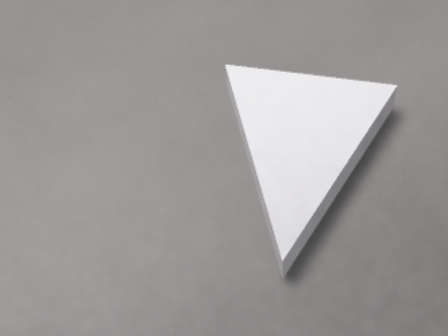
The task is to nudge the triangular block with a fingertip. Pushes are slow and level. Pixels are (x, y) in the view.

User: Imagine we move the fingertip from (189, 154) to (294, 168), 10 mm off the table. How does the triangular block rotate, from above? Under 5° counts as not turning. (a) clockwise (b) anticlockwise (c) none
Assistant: b
